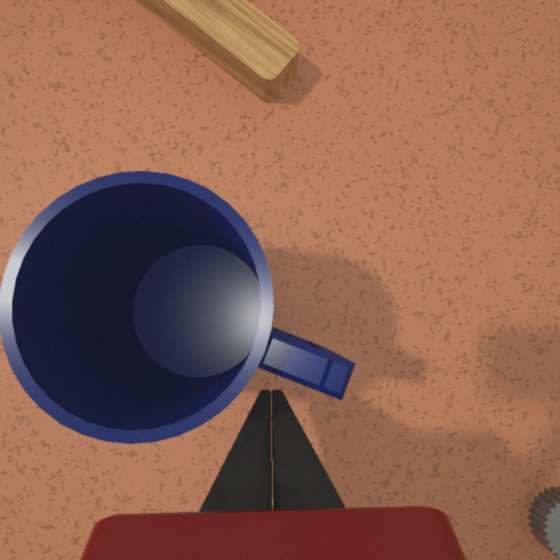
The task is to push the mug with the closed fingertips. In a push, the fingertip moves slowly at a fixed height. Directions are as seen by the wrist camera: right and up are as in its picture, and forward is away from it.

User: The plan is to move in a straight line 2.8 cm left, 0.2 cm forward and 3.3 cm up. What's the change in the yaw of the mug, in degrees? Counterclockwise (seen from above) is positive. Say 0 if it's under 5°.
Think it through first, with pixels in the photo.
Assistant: The push goes from (271, 405) to (205, 324).
In the photo, it goes mostly up.
The center of mass is at (196, 313).
The push's line passes through the center of mass.
Pushing up, through the center of mass, slides it with almost no turn.
Answer: 0
